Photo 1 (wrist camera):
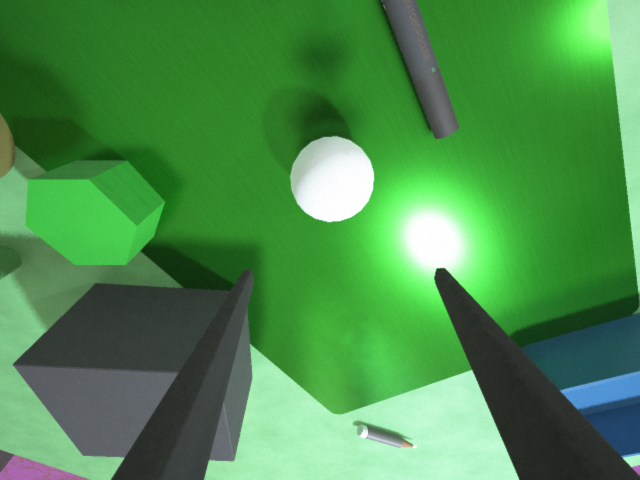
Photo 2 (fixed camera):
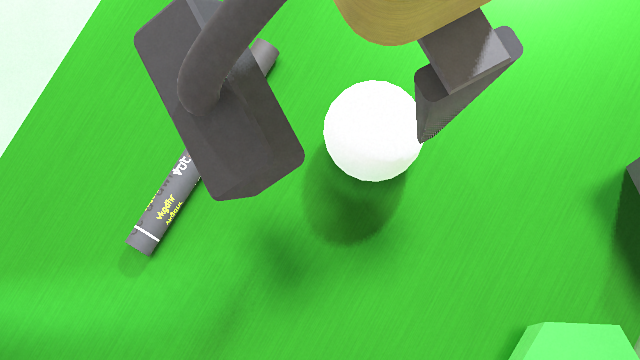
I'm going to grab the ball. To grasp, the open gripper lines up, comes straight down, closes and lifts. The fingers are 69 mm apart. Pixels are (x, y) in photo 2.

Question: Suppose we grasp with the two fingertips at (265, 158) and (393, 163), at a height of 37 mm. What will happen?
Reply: A finger hits the ball on the way in.
